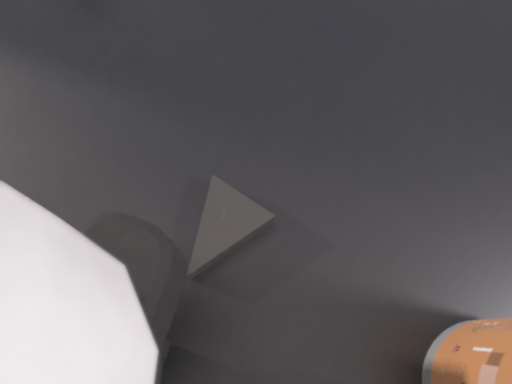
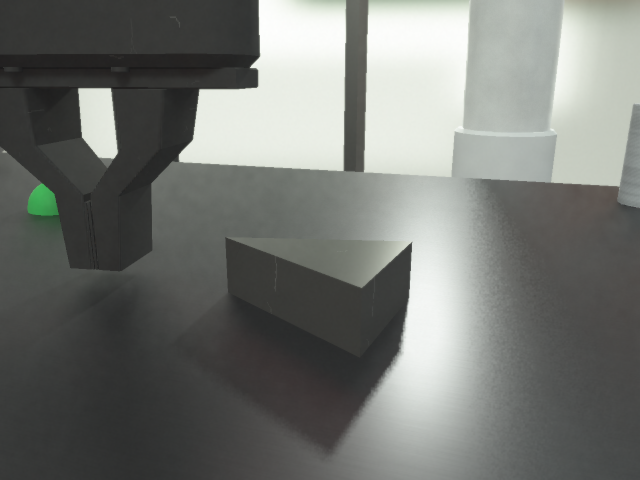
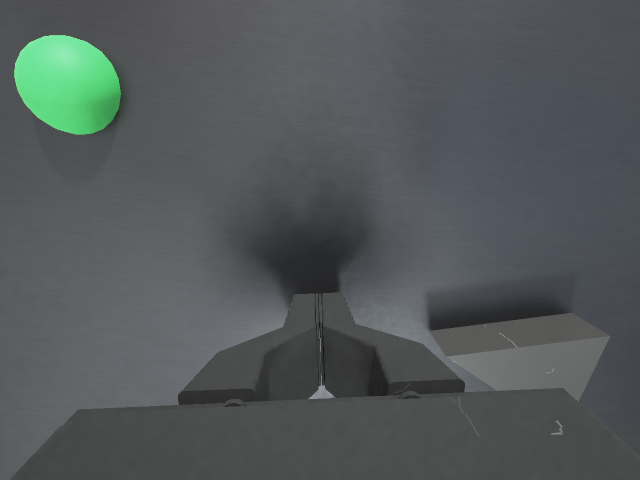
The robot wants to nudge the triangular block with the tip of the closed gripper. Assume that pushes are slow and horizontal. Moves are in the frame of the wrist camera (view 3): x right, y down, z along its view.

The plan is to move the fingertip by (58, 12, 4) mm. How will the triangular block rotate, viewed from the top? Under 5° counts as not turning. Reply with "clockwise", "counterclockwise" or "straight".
straight

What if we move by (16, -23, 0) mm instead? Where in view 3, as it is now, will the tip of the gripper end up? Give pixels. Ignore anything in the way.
(360, 260)
